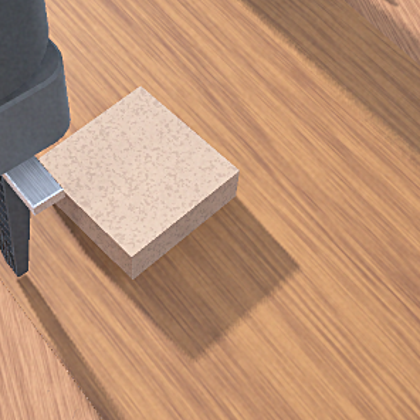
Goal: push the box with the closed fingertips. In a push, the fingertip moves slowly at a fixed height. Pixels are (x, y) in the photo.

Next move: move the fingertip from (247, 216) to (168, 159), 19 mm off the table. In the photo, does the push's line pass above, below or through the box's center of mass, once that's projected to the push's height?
Above it

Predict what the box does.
It slides, and turns counterclockwise by about 20° (seen from above).
